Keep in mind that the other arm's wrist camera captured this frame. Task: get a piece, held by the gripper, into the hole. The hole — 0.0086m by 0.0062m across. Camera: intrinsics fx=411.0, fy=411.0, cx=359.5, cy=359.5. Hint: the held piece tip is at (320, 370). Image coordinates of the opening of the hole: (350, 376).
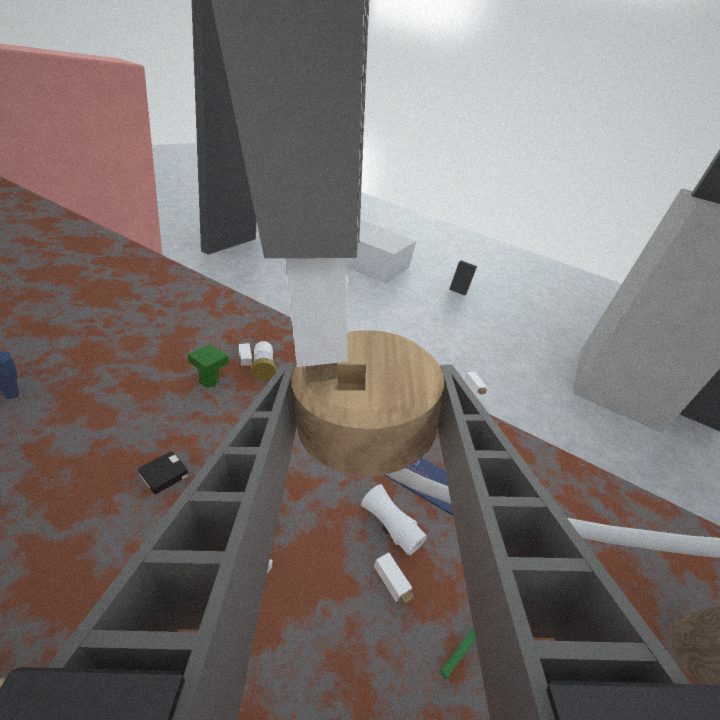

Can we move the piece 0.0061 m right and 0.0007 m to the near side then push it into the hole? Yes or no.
No. Swing the piece's rear end 3.3° to the near side, pivoting on its tip. Turn it 12.3° clockwise, as seen from its rear end. Then make that move, and guide it straight in.

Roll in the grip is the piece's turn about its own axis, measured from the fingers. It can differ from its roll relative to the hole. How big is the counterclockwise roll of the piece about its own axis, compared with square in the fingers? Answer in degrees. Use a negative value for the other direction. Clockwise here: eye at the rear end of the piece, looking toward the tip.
+12.3

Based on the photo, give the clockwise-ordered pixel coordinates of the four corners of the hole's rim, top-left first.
(337, 364), (365, 364), (365, 390), (334, 390)

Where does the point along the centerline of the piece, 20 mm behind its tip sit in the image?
(314, 277)

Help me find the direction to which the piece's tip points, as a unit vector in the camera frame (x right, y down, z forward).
[0.01, 0.84, 0.54]

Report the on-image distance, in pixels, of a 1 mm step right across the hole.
4.8

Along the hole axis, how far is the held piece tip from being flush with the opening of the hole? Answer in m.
0.0015 m

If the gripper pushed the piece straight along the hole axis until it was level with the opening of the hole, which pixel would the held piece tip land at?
(321, 376)
